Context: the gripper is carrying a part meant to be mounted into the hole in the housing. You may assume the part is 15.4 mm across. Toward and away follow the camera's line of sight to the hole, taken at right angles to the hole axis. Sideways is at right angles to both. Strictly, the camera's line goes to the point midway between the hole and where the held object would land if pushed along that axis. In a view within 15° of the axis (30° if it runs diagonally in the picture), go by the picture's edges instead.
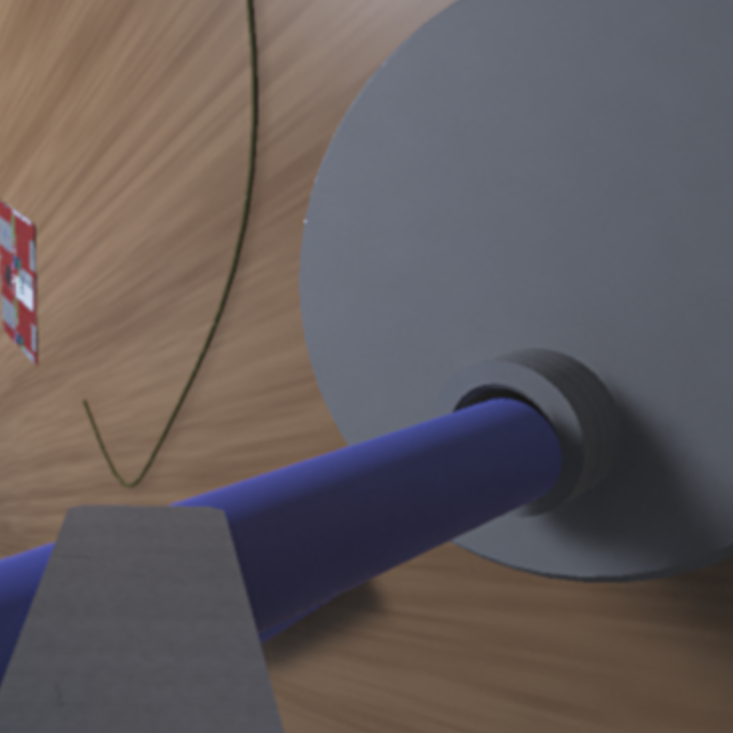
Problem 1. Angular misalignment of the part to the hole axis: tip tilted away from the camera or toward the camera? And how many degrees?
away, 1°
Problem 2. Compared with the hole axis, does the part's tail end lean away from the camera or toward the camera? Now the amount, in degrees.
toward, 1°
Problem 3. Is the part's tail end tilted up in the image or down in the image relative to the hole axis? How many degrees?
up, 1°
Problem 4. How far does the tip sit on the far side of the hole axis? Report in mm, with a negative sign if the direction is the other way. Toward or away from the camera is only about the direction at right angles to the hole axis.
-2.4
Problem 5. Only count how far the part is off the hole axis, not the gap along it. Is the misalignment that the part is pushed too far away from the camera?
No
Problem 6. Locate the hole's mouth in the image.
[500, 439]
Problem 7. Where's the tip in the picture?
[507, 450]
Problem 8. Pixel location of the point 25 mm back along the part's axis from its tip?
[393, 496]
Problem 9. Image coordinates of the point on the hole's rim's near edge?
[544, 420]
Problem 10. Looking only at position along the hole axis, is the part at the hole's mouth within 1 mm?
no
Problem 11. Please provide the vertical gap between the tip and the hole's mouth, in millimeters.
3.1 mm
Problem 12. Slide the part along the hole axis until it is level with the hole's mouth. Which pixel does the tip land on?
[519, 445]
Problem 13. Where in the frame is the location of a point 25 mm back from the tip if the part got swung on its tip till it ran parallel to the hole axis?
[392, 501]
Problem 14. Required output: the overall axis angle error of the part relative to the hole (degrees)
2°
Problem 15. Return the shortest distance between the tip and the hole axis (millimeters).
3.0 mm
